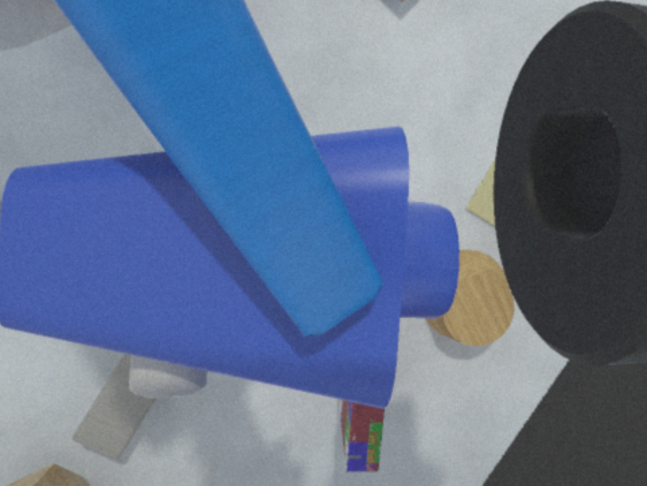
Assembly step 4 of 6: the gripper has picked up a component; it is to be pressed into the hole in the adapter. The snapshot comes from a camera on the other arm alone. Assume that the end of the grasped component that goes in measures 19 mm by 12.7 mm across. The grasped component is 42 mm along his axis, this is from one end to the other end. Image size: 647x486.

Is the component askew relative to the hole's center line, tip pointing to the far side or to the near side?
near side
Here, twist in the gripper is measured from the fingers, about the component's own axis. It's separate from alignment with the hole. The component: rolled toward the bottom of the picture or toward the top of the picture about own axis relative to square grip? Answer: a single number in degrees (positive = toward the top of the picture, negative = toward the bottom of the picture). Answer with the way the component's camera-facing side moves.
-8
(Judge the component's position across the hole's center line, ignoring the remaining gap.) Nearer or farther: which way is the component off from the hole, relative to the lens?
Farther
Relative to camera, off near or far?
Far
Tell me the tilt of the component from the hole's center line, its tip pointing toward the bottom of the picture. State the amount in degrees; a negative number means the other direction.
2
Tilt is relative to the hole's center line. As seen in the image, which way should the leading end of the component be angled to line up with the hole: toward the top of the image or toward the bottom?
top
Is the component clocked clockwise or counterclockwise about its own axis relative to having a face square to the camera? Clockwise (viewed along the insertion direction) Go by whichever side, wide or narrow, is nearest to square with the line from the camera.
clockwise
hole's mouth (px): (564, 172)
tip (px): (435, 257)
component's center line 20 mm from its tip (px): (261, 250)
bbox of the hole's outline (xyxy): [523, 107, 618, 238]
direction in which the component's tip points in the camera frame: [0.97, 0.06, 0.25]
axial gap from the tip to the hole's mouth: 16 mm
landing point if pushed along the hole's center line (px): (551, 257)
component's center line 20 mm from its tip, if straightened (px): (261, 257)
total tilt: 3 degrees
